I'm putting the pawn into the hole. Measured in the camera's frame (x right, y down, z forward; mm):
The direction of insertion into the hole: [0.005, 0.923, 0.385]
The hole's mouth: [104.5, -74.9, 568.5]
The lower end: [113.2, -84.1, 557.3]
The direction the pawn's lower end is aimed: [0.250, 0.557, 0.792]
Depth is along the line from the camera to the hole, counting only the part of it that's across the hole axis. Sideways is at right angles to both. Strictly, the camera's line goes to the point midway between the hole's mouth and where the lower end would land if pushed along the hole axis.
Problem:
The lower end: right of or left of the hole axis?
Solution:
Right
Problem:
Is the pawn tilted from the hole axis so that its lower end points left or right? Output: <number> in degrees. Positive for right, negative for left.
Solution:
8
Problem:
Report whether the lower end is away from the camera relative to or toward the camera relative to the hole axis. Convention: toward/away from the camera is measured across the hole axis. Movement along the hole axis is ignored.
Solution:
Toward
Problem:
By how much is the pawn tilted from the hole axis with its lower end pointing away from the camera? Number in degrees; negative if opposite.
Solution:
34
